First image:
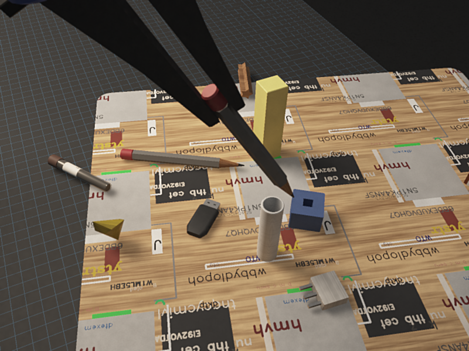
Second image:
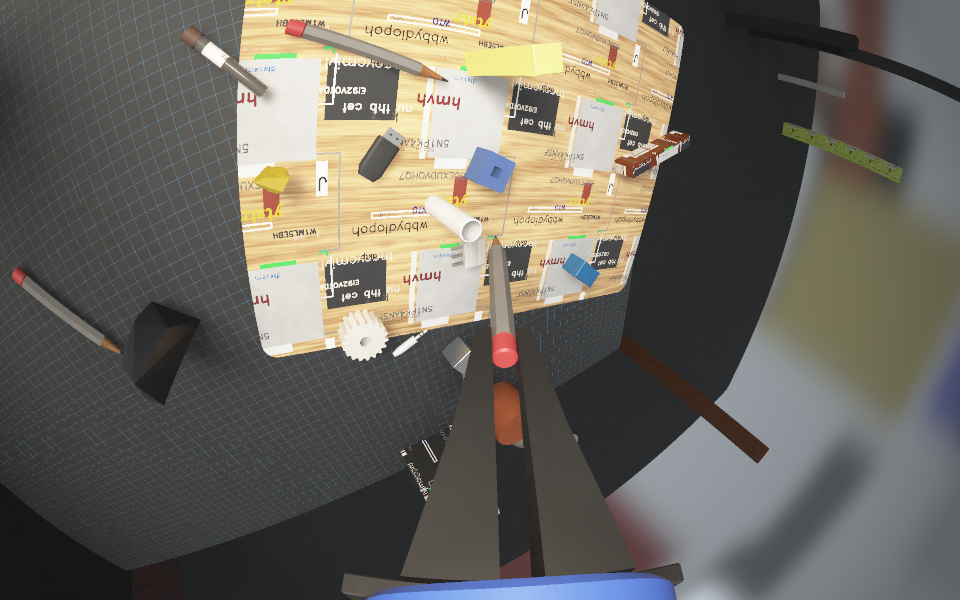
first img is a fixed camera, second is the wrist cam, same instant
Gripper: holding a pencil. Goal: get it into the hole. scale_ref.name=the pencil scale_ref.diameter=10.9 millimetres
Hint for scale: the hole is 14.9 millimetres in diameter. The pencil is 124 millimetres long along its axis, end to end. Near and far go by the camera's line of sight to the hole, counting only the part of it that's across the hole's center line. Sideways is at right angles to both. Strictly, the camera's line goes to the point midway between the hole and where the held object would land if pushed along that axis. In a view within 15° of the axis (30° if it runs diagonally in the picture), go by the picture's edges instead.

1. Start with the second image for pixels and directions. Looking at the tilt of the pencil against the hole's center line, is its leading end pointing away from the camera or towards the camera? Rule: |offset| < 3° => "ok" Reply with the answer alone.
Away

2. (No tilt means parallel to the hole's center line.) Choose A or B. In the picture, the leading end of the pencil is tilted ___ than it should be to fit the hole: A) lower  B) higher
B

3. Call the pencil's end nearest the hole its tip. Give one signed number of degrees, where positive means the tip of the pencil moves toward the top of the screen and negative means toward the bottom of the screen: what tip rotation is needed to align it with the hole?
-19

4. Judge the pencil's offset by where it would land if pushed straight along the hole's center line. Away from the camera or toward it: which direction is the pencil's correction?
Toward the camera.

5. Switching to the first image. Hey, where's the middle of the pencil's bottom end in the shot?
x=293, y=197

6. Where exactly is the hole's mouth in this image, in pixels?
x=272, y=204

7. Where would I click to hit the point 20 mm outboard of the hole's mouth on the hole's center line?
x=274, y=186

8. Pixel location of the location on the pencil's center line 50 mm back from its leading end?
x=265, y=162

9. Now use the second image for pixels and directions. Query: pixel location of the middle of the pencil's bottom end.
x=495, y=236

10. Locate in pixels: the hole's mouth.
x=471, y=230

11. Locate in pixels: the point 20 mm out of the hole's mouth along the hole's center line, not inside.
x=486, y=241

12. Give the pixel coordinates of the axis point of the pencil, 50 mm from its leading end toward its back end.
x=498, y=271

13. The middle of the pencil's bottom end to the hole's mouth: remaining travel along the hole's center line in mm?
8 mm

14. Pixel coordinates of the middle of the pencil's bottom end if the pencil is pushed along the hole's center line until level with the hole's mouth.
x=489, y=232

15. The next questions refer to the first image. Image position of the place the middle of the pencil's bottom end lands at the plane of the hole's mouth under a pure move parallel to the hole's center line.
x=292, y=204

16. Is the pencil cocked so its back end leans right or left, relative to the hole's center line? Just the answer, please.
Left

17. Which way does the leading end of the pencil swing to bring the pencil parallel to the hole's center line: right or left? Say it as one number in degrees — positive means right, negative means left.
-26
